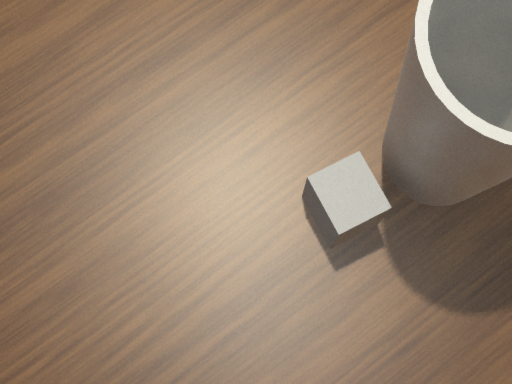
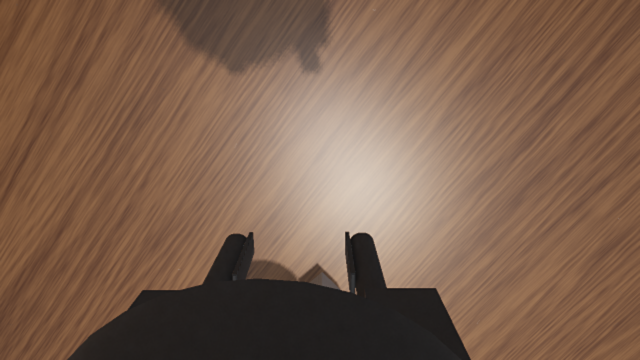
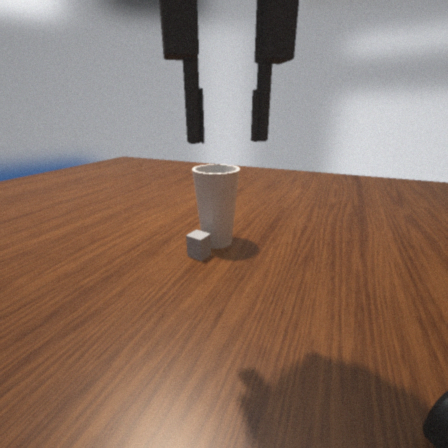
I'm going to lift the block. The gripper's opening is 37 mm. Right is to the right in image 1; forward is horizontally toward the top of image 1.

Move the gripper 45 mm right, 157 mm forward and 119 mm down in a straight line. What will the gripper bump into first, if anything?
The cup
